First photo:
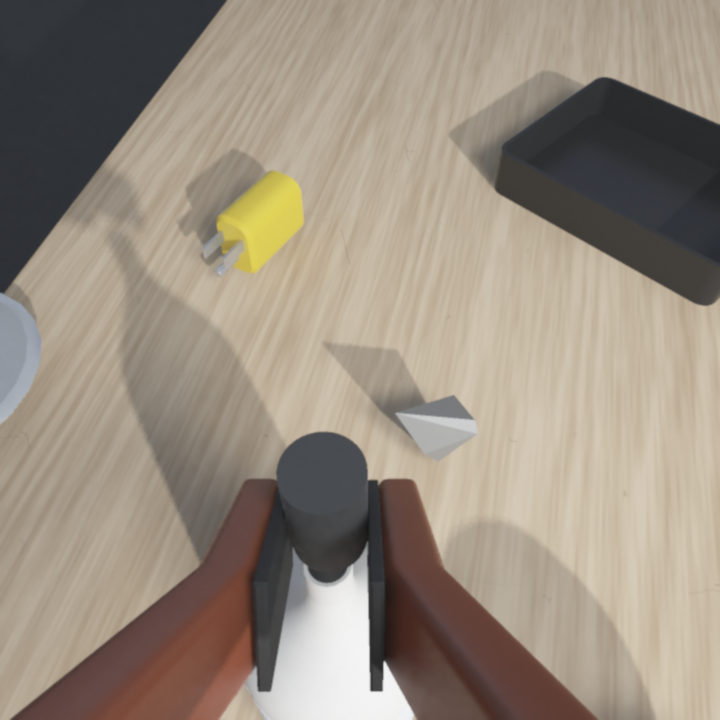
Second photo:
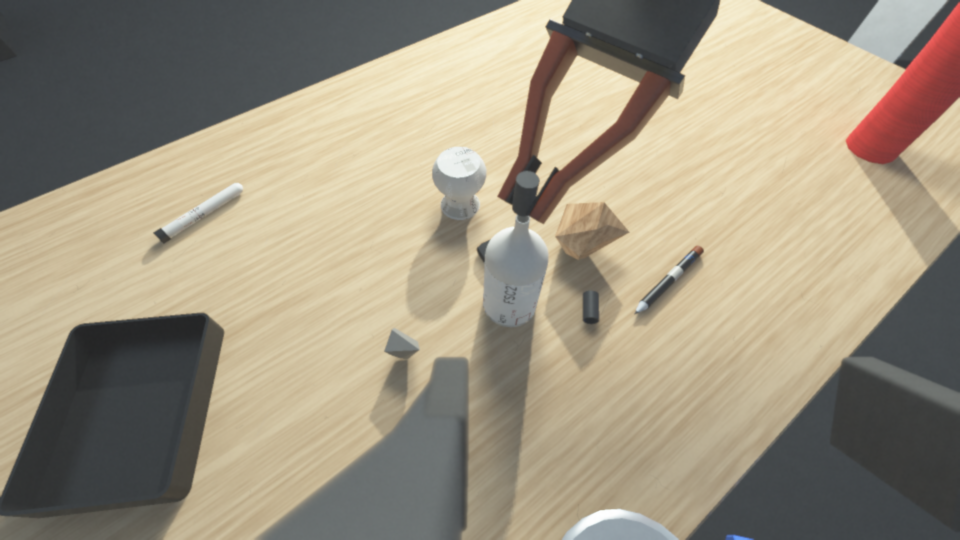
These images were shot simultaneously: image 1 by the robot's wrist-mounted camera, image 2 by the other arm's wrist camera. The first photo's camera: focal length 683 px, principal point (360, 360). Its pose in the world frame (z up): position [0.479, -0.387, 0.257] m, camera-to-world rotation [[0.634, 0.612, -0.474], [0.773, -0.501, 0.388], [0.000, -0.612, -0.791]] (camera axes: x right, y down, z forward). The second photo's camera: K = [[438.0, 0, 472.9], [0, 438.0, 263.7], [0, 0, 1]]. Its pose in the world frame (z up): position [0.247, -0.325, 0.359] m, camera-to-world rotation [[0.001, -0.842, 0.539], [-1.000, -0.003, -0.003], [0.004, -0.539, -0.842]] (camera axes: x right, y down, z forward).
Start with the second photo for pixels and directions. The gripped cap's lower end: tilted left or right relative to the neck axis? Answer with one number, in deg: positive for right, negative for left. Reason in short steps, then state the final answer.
Lower end at (522, 208)
20 mm back along its center line: (526, 187)
If it were straight, that would be at (525, 187)
The difference has a component of 0.9 px right
At about 1.61 px/mm, that's 0.9 / 1.61 = 0.6 mm
Its back end leans asin(0.6 / 20) = 2° that way, so its lower end points left
So: -2

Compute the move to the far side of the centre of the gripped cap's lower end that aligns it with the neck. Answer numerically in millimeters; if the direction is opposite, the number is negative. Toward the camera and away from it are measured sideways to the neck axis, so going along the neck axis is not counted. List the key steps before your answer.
The second photo: lower end at (522, 208), neck at (522, 218)
The first photo: lower end at (329, 535), neck at (327, 562)
Let g be the gap along the axis, d the offset away from the second photo's camera, and s the offset to the right in the second photo
s ≈ -1.3 mm
In the second photo it looks 6.3 mm out along the axis: 0.63 g + 0.78 d = 6.3
In the first photo it looks 4.9 mm out along the axis: 0.36 g - 0.86 d - 0.35 s = 4.9
Solving: g = 10.8 mm, d = -0.6 mm
So: 0.6
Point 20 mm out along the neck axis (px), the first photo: (323, 520)
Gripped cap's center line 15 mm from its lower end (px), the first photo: (325, 502)
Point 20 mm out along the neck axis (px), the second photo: (526, 198)
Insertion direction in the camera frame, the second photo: [0.00, 0.54, 0.84]
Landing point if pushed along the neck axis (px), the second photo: (520, 218)
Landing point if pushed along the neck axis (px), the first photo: (331, 557)

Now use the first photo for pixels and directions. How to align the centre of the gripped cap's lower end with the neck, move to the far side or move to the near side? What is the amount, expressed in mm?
Near side, 1.1 mm

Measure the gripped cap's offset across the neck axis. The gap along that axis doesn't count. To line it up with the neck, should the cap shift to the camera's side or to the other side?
the camera's side
